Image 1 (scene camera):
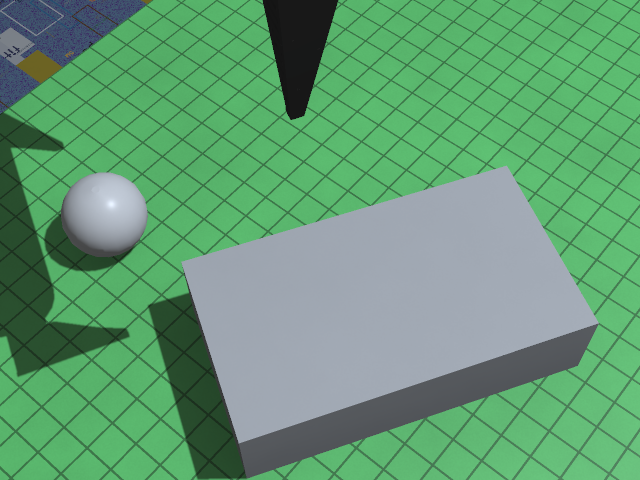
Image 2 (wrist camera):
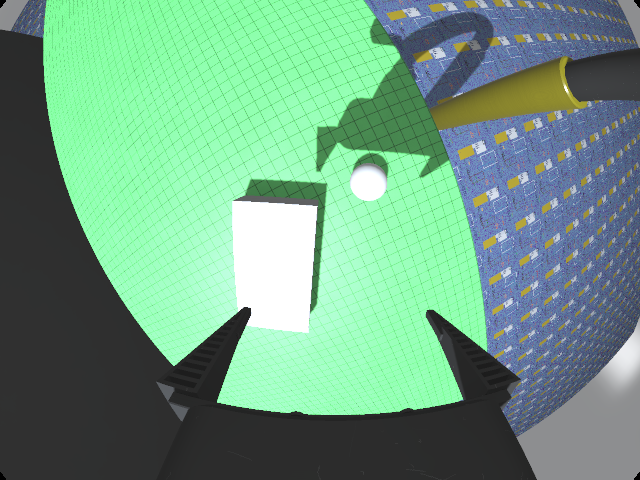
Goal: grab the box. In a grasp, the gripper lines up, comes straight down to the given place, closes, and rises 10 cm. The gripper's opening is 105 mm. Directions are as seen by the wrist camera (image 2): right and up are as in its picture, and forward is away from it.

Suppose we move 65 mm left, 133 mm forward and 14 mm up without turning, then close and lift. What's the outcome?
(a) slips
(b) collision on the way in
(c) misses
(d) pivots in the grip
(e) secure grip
e

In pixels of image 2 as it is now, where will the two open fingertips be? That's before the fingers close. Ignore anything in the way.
[228, 263] and [319, 267]

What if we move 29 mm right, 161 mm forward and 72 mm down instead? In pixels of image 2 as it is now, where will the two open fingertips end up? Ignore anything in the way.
[310, 329] and [391, 329]

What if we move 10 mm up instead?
[250, 294] and [426, 296]

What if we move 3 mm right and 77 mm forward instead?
[277, 286] and [394, 289]

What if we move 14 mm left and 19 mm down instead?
[232, 338] and [402, 344]

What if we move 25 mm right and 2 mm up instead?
[293, 308] and [460, 305]

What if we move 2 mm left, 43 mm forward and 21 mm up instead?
[263, 267] and [402, 270]

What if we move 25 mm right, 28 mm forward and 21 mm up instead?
[296, 270] and [442, 271]

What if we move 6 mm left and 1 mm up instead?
[242, 309] and [417, 312]
